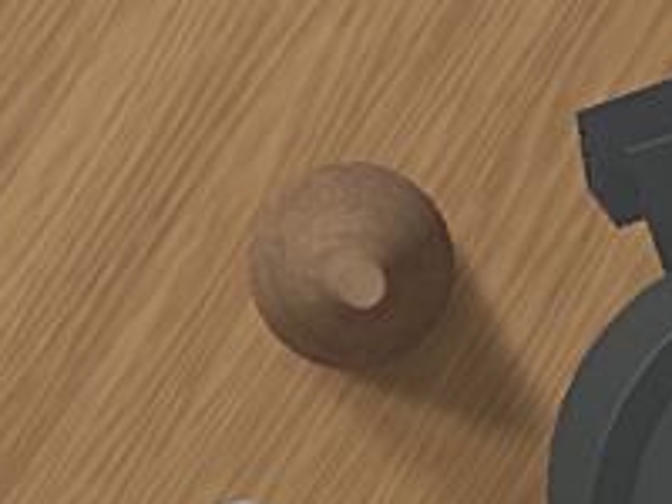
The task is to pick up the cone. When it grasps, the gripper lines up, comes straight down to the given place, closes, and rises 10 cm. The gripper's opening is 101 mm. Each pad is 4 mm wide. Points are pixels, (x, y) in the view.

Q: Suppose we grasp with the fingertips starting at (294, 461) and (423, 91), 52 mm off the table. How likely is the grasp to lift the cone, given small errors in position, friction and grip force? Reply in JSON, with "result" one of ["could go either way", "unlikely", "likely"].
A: {"result": "likely"}
